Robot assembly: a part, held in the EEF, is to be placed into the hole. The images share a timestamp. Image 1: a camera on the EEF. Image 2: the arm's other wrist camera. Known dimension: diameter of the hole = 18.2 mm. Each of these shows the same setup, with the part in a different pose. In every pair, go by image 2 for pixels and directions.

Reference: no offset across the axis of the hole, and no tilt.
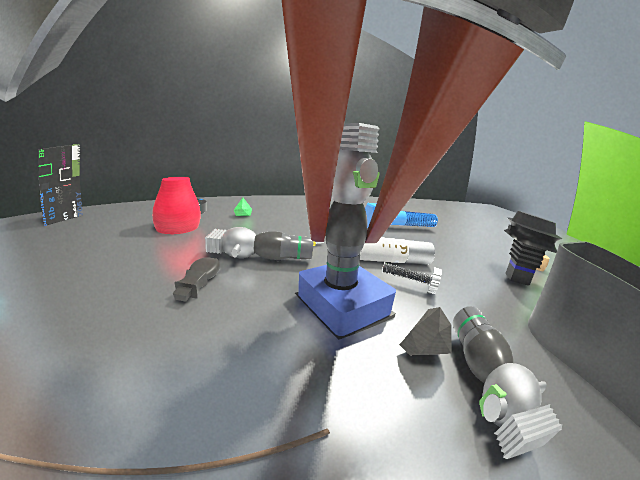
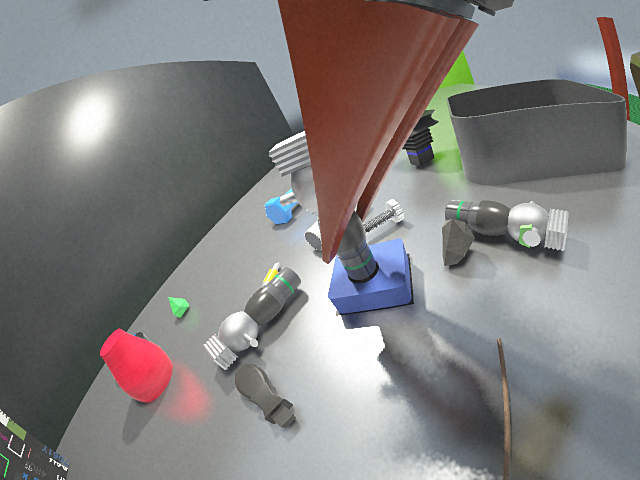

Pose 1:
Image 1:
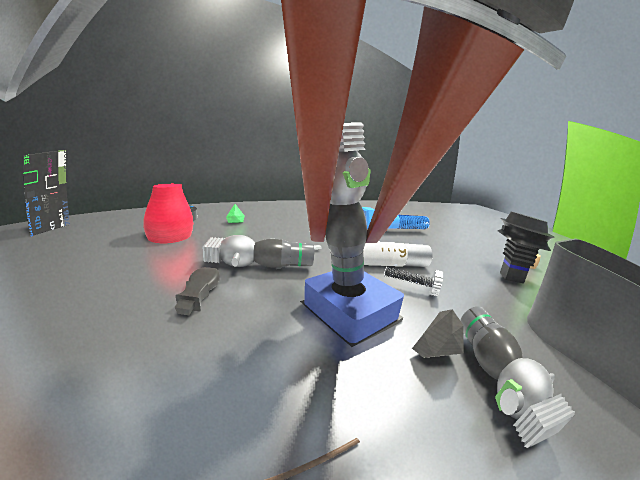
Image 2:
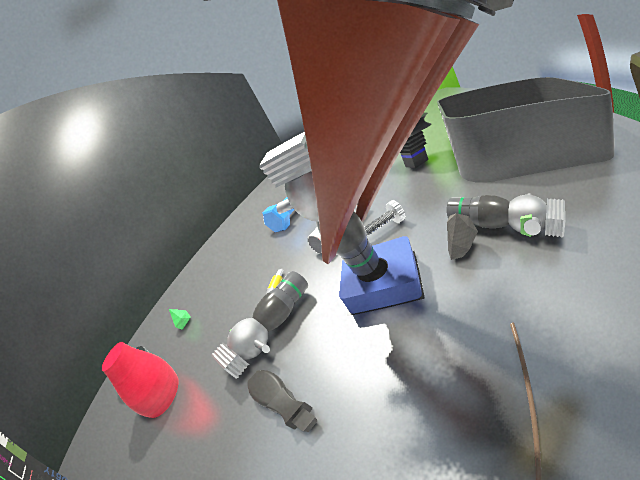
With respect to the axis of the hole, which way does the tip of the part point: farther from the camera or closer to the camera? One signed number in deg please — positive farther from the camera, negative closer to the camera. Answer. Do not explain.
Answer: 6.5
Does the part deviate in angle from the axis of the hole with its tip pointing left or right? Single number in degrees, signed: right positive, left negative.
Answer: 5.1
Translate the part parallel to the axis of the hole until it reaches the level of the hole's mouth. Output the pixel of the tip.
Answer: (367, 268)
